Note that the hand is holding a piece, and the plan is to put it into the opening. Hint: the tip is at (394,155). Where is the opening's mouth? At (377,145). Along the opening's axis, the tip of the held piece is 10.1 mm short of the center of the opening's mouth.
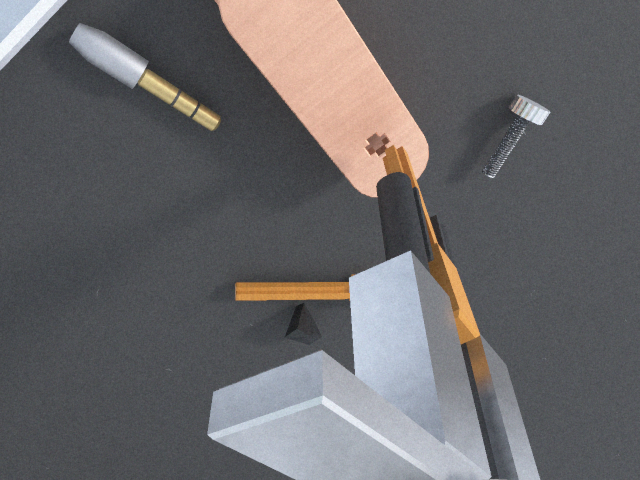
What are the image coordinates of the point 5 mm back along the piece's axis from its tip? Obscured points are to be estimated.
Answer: (397,163)
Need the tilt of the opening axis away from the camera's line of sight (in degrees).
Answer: 29 degrees
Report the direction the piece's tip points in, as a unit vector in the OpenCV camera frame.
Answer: [-0.04, -0.64, 0.77]
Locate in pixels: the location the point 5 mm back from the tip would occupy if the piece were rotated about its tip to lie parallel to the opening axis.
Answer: (399,161)
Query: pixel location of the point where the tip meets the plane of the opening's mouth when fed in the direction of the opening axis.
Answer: (386,142)
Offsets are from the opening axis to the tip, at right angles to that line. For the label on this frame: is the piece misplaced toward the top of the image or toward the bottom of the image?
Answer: Top
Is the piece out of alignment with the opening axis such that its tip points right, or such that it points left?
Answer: right
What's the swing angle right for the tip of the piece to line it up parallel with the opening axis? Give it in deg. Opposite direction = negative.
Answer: -7
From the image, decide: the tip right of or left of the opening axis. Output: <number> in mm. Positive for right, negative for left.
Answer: 3.3
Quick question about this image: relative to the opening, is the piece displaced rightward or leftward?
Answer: It's displaced rightward.
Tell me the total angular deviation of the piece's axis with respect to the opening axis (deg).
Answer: 8 degrees
